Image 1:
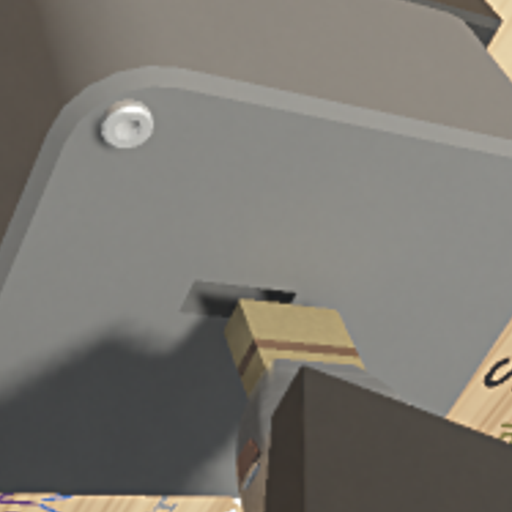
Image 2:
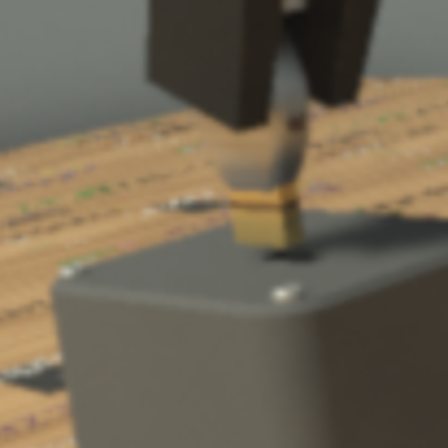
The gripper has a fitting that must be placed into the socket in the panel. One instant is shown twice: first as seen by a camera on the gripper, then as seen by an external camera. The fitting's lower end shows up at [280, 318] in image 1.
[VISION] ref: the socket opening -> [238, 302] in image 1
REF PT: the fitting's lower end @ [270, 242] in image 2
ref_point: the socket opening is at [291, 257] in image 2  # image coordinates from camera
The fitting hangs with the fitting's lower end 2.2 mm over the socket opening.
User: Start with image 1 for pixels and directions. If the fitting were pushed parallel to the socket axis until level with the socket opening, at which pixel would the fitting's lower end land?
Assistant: [273, 302]

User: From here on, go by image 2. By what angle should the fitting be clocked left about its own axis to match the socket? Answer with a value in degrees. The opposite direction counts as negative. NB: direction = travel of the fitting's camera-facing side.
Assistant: 0

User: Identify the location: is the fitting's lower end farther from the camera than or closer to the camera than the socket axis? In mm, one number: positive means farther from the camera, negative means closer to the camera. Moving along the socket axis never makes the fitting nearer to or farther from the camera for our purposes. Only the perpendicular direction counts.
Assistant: 3

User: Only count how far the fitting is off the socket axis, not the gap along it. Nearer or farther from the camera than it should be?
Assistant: farther

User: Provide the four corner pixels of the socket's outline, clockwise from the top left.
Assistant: [255, 259], [276, 252], [328, 256], [307, 263]

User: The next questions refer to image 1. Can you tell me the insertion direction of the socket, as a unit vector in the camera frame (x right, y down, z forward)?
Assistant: [-0.34, -0.56, 0.75]

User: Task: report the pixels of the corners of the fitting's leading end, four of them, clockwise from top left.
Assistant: [240, 298], [333, 309], [318, 336], [225, 327]

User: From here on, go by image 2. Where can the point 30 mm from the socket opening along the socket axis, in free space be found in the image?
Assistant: [263, 59]

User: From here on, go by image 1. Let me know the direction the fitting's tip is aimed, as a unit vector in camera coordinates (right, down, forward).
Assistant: [-0.34, -0.56, 0.75]

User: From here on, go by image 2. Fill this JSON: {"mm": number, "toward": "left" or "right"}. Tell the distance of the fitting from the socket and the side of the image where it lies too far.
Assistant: {"mm": 3, "toward": "left"}

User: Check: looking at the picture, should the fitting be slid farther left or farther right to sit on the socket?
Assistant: Farther right

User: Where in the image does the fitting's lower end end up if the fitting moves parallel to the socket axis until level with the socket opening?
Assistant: [272, 257]

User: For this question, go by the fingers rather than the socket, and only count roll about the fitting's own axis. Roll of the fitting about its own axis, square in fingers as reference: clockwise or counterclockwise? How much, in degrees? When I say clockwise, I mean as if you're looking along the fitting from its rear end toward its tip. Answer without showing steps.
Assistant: 0 degrees

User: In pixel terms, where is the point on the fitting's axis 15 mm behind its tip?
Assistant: [256, 145]
